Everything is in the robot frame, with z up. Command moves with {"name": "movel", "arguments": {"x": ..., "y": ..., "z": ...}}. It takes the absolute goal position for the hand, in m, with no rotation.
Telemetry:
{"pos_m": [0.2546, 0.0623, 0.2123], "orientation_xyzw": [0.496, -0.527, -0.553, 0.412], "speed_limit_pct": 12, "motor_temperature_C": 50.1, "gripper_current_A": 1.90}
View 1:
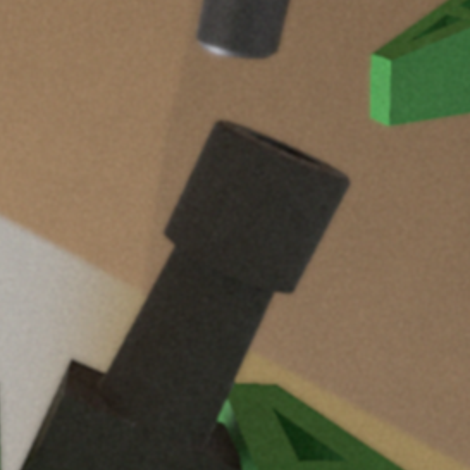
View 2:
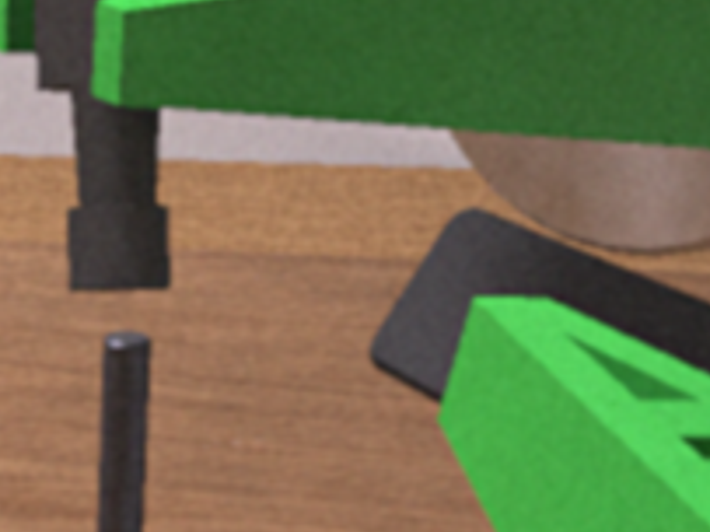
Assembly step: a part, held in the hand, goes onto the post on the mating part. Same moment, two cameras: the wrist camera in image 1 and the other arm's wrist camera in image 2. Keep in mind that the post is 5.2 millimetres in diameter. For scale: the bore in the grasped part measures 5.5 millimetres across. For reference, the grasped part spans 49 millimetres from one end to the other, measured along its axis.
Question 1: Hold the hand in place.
{"name": "movel", "arguments": {"x": 0.2546, "y": 0.0623, "z": 0.2123}}
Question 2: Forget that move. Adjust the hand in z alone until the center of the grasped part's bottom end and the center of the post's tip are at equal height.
{"name": "movel", "arguments": {"x": 0.2546, "y": 0.0623, "z": 0.2050}}
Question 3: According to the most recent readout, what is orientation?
[0.496, -0.527, -0.553, 0.412]
